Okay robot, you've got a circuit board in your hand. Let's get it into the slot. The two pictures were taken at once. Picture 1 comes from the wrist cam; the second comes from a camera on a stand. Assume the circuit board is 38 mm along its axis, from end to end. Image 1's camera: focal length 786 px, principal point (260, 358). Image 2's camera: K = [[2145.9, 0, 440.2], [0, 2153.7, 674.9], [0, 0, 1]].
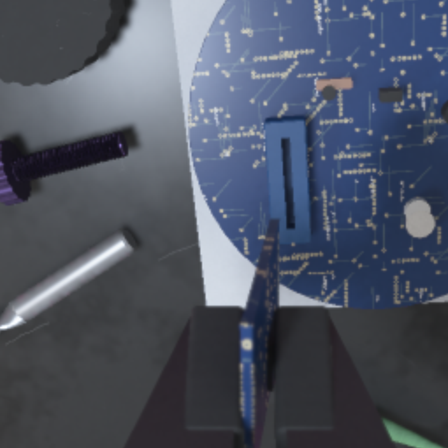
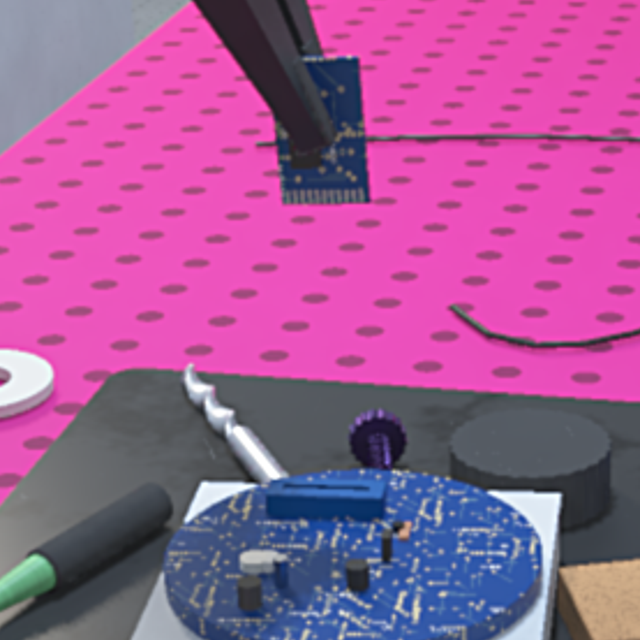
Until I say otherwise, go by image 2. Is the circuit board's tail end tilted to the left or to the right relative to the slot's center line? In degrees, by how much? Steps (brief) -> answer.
Tip at (326, 204)
30 mm back along its center line: (316, 89)
If it were straight, that would be at (321, 91)
The difference has a component of 5.2 px to the left
At about 3.86 px/mm, that's 5.2 / 3.86 = 1.3 mm
Its tail end leans asin(1.3 / 30) = 2° that way, so its tip points to the right
Final answer: Left, 2 deg
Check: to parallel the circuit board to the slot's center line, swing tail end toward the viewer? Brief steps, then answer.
If it were straight, the circuit board would be seen about 71° from end-on
It's seen about 76° from end-on
Its tail end leans 76 - 71 = 5° away from the viewer, so its tip points toward the viewer
Final answer: Yes
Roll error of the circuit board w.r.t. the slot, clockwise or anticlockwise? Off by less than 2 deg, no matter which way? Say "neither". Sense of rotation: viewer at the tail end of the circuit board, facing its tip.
Clockwise
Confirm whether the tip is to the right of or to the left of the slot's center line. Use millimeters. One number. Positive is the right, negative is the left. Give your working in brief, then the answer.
Tip at (326, 204), slot at (326, 487)
Gap along the axis ≈ 83.1 mm
Pushed straight in, it lands at (339, 486)
Its miss has a component of 13.4 px to the right
Scale that way ≈ 3.5 px/mm
Offset = 13.4 / 3.5 = 3.8 mm
Final answer: 3.8
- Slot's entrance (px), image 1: (288, 184)
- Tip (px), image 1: (274, 284)
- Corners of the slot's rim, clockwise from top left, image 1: (280, 138), (290, 137), (295, 229), (286, 229)
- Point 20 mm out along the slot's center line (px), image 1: (286, 205)
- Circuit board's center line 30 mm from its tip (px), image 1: (254, 373)
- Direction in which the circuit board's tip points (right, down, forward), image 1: [0.11, -0.50, 0.86]
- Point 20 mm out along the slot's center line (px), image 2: (322, 422)
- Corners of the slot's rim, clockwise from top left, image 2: (283, 483), (370, 486), (368, 490), (282, 487)
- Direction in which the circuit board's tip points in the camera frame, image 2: [0.07, 0.89, 0.45]
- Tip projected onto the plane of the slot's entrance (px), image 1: (285, 171)
